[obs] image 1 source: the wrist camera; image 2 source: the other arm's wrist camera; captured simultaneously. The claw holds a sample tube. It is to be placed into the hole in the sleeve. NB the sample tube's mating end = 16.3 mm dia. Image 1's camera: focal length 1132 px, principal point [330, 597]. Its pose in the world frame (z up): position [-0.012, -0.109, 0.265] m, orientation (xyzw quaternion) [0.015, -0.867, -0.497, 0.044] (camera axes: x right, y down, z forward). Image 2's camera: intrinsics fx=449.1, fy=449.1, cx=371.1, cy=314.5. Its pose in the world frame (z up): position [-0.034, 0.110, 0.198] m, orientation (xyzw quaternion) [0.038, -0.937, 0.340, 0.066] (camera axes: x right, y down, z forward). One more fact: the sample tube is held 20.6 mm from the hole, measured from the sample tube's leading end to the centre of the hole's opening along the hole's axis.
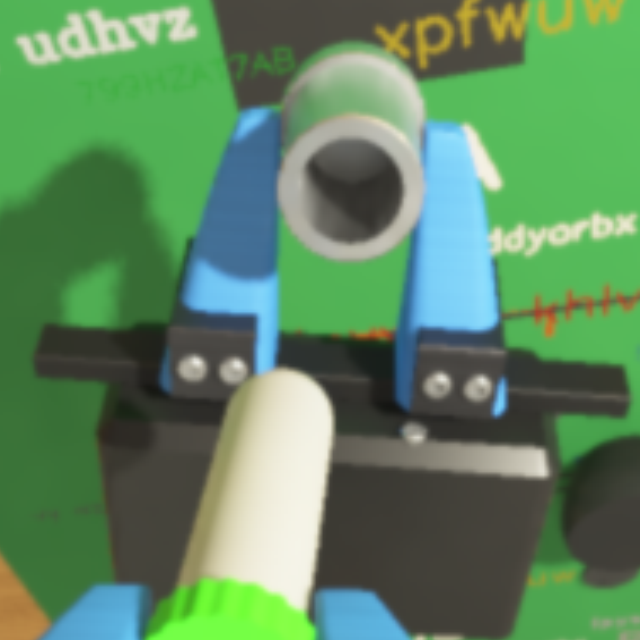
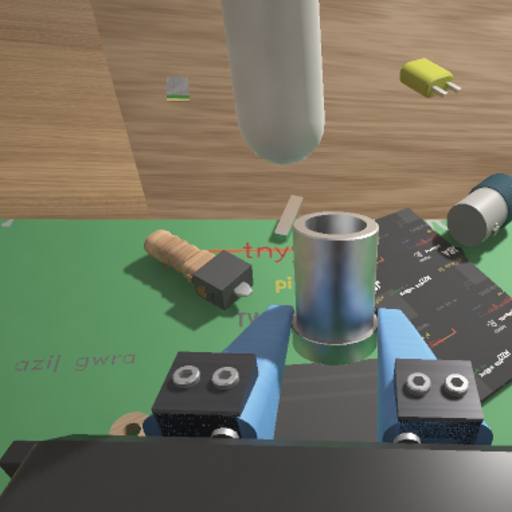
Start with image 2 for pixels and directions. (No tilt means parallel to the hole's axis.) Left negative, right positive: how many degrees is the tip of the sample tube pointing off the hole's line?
2.6°
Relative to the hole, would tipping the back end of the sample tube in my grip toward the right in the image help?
Yes
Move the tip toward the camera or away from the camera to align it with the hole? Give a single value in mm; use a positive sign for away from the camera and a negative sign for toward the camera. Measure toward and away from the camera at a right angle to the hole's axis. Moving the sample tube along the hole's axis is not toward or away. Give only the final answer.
25
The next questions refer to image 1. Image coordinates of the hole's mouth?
[350, 192]
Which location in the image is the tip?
[284, 397]
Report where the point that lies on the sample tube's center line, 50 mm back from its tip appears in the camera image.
[243, 594]
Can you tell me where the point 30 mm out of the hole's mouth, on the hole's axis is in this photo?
[348, 269]
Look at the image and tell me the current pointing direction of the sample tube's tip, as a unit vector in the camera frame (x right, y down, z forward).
[0.07, -0.62, 0.78]
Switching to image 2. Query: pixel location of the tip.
[285, 163]
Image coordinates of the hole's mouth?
[335, 224]
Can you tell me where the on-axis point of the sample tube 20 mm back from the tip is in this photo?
[274, 45]
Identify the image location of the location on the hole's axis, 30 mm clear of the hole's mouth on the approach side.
[336, 101]
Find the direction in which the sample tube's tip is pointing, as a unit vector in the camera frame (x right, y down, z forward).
[0.00, 0.87, 0.49]
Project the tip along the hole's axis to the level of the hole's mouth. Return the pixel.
[290, 260]
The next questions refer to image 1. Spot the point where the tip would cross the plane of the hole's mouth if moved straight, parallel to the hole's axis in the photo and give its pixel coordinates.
[291, 338]
